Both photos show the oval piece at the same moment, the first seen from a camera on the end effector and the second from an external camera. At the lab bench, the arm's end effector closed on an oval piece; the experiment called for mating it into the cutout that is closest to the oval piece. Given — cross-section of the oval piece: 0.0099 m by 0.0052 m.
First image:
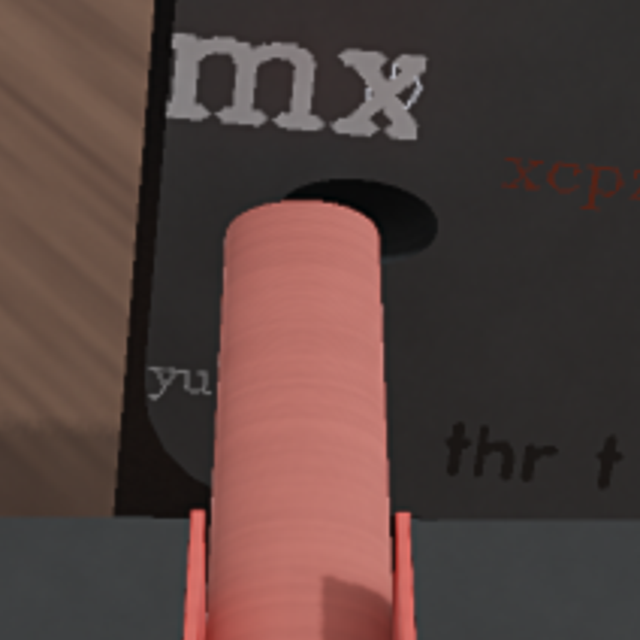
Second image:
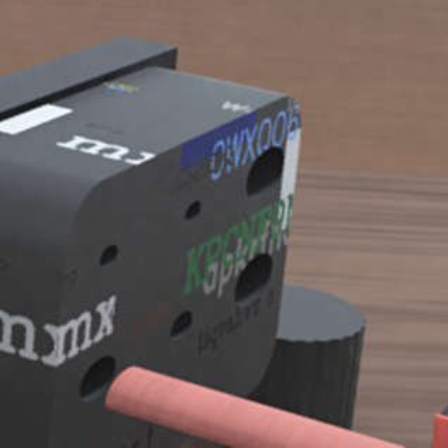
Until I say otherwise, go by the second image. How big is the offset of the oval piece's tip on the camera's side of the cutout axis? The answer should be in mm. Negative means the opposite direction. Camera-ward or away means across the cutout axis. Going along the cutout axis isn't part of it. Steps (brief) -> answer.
The second image: tip at (122, 387), cutout at (97, 378)
The first image: tip at (302, 237), cutout at (356, 222)
Let g be the gap along the axis, d the offset away from the second image's camera, and s the offset downward in the second image
s ≈ 0.2 mm
In the second image it looks 3.8 mm out along the axis: 0.91 g + 0.42 d = 3.8
In the first image it looks -3.5 mm across the axis (right is positive): 0.83 d - 0.55 s = -3.5
Solving: g = 6.1 mm, d = -4.1 mm
So: 4.1
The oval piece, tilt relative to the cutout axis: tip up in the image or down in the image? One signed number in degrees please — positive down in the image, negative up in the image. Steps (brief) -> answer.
Tip at (122, 387)
20 mm back along its center line: (247, 425)
If it were straight, that would be at (247, 425)
The difference has a component of 0.0 px up in the image
At about 7.22 px/mm, that's 0.0 / 7.22 = 0.0 mm
Its rear end leans asin(0.0 / 20) = 0° that way
So: 0
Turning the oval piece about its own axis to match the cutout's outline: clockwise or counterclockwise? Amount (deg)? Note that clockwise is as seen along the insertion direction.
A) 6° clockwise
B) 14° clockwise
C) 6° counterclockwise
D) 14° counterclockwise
A
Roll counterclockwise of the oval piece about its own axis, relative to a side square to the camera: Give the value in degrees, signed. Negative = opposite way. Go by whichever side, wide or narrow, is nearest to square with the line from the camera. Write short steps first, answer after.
Across its tip, its midline runs from (121, 403) to (123, 371)
Square to the camera, that would run from (117, 404) to (127, 370)
So it's rolled about 31° counterclockwise
So: 31
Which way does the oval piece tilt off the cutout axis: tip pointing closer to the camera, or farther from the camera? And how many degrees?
0°
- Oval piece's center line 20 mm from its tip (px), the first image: (301, 389)
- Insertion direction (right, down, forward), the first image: [0.01, -0.55, 0.83]
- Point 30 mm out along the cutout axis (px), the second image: (282, 434)
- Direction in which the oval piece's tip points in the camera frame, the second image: [-0.87, -0.20, 0.46]
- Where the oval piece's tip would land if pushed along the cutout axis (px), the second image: (85, 376)
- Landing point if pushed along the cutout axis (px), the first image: (302, 195)
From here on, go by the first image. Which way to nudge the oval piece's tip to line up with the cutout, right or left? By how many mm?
3.6 mm right
